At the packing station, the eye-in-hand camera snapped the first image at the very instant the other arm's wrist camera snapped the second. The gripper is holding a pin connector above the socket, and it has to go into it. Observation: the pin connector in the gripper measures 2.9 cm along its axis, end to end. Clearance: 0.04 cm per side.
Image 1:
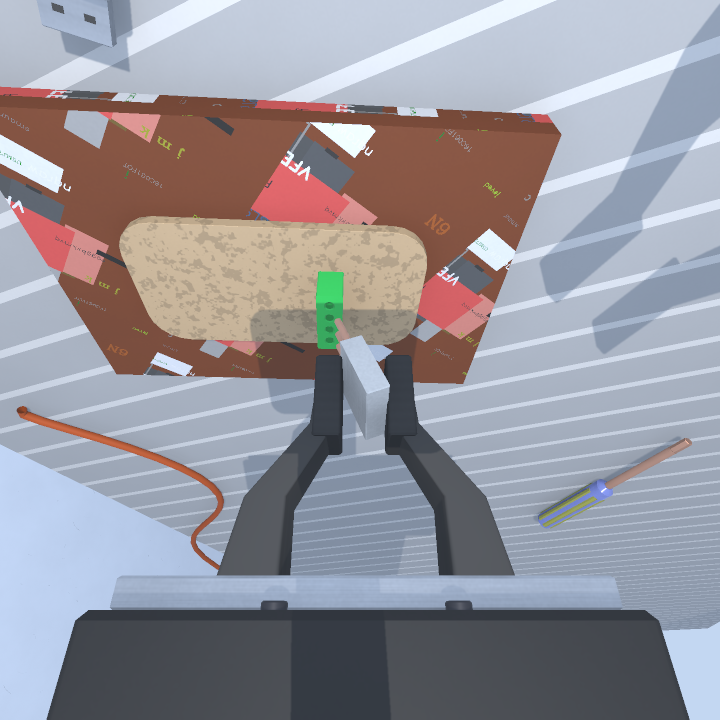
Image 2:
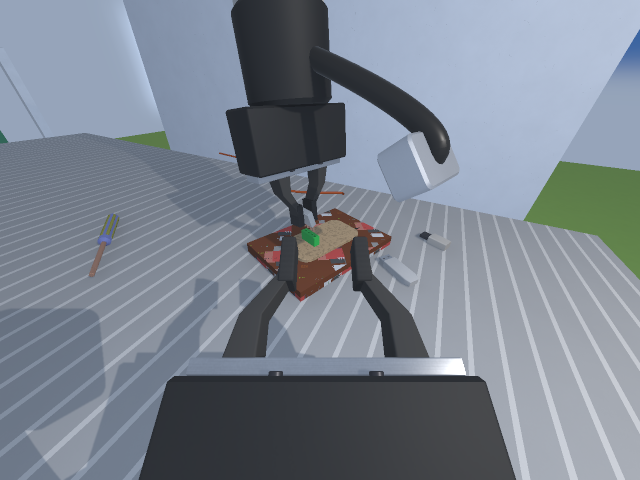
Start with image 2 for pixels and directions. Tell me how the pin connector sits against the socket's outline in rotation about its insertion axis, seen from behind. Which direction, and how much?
Counterclockwise, 3 degrees
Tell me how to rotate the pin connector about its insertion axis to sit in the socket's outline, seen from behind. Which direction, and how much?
Clockwise, 3 degrees
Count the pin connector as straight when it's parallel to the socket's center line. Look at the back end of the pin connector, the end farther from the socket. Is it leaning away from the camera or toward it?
Toward it
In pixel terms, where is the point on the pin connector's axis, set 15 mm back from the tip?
[306, 219]
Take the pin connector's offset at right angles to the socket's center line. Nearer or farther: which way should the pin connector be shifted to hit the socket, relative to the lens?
Farther
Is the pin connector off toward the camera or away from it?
toward
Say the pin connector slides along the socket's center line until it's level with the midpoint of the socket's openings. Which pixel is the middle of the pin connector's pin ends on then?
[309, 234]
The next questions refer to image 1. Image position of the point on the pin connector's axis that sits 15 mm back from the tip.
[357, 376]
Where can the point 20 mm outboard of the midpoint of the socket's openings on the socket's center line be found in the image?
[326, 374]
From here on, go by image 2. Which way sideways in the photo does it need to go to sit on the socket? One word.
right
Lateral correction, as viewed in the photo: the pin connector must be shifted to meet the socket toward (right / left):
Right
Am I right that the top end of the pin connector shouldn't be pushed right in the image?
No
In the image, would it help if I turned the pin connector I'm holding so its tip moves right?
No
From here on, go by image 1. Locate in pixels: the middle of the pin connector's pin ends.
[338, 339]
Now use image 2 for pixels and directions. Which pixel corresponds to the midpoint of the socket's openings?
[310, 233]
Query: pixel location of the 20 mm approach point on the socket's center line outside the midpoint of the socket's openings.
[310, 217]
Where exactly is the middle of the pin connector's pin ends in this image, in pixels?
[309, 228]
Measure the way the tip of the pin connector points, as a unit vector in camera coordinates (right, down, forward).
[0.21, 0.61, 0.76]
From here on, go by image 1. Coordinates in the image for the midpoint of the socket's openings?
[329, 324]
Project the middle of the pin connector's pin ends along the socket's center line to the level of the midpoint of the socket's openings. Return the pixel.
[339, 319]
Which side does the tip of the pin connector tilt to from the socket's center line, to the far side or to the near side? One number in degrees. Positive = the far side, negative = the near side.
3
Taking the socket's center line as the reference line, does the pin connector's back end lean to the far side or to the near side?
near side
